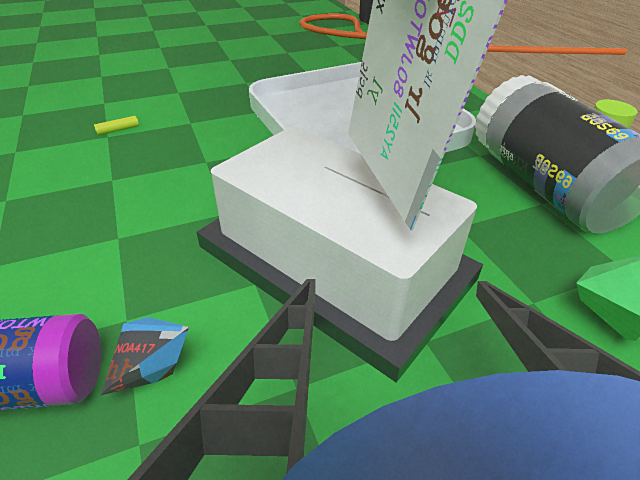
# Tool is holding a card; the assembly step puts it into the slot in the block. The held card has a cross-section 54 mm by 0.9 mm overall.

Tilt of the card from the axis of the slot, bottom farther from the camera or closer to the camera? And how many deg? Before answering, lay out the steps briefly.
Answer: If it were straight, the card would be seen about 57° from end-on
It's seen about 49° from end-on
Its upper end leans 57 - 49 = 8° closer to the camera, so its bottom points farther from the camera
So: farther, 8°

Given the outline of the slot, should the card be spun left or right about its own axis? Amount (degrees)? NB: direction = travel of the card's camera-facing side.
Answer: right, 28°

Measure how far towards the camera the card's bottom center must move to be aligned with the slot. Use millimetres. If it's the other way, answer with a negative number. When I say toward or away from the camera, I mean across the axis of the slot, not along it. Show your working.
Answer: Bottom at [377, 178], slot at [373, 189]
Gap along the axis ≈ 17.3 mm
Pushed straight in, it lands at [373, 214]
Its miss has a component of 24.5 px closer to the camera
Scale that way ≈ 1.44 px/mm
Offset = 24.5 / 1.44 = 17.0 mm
So: -17.0

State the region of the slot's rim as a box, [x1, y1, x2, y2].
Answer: [325, 167, 427, 215]

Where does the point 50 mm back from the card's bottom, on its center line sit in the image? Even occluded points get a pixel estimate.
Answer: [413, 50]

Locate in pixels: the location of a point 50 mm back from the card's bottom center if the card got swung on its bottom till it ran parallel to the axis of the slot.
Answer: [393, 38]
